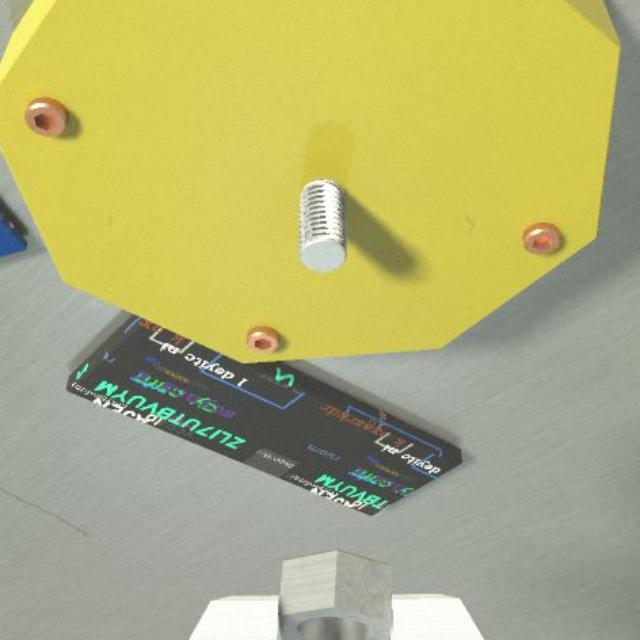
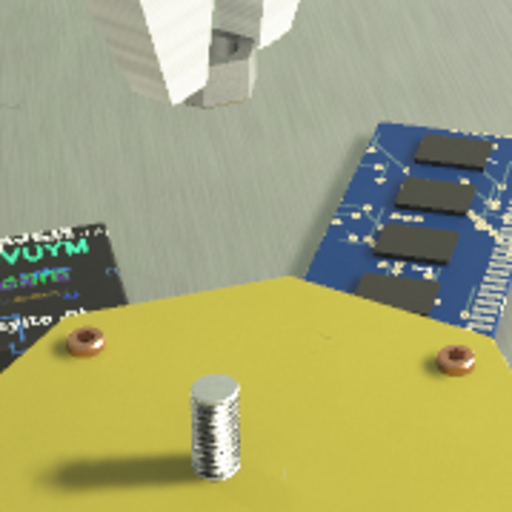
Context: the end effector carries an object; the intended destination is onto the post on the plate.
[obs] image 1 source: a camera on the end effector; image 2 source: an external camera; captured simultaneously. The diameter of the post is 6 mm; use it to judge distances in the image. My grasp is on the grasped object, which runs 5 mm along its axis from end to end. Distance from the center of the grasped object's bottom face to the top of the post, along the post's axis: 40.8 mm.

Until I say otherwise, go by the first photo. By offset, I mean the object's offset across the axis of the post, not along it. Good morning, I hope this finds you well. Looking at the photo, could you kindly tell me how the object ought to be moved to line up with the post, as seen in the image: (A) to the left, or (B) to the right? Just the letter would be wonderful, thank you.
A
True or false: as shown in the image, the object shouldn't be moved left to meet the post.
False
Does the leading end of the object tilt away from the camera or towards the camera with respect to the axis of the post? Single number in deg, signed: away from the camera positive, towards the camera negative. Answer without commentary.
-3
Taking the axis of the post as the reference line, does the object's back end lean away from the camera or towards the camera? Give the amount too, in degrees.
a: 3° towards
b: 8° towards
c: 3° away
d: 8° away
c
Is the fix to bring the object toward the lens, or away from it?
Away from the lens, 1 mm.
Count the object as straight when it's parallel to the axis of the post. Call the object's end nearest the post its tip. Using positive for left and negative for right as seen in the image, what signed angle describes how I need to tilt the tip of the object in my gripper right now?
4°
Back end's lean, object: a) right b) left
b
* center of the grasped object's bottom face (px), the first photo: (337, 573)
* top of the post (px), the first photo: (322, 256)
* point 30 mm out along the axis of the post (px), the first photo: (323, 474)
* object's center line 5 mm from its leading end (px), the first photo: (334, 629)
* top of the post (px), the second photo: (214, 387)
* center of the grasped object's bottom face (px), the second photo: (210, 89)
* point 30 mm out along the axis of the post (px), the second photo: (210, 165)
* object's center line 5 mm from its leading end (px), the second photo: (209, 48)
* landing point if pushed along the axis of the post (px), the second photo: (216, 397)
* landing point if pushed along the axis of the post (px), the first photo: (333, 249)
